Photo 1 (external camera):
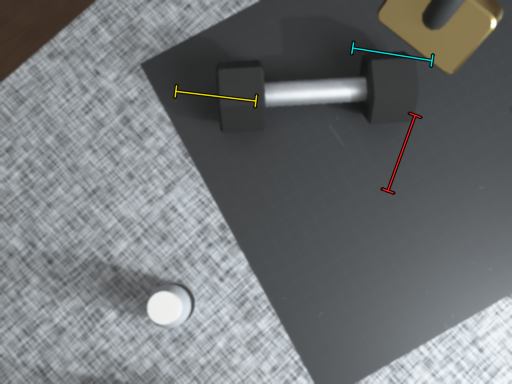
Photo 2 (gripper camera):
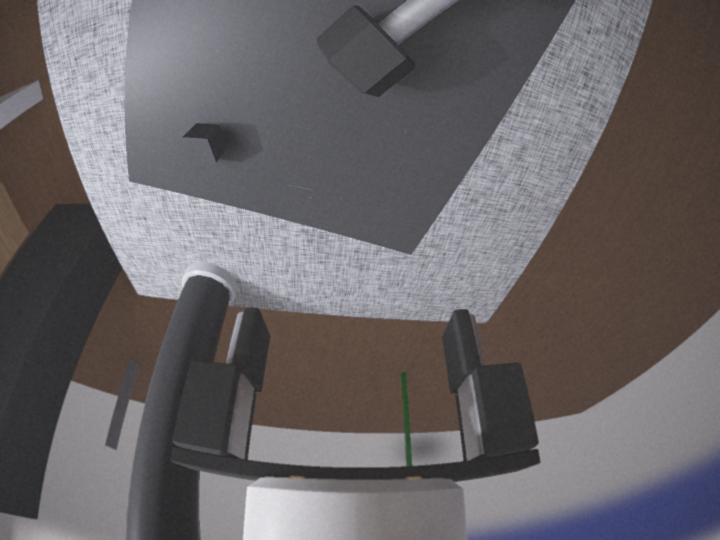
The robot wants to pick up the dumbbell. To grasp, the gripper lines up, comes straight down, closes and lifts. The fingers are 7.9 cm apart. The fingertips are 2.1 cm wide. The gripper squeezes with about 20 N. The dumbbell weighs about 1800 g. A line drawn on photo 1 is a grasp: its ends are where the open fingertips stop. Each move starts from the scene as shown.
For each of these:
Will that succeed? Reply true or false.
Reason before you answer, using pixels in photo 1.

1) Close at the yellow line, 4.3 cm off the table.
Open fingertips: [175, 91] and [255, 101]
Way in: a finger hits the dumbbell at [261, 84].
Answer: false

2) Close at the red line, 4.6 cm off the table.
Open fingertips: [387, 190] and [415, 115]
Way in: a finger hits the dumbbell at [414, 99].
Answer: false
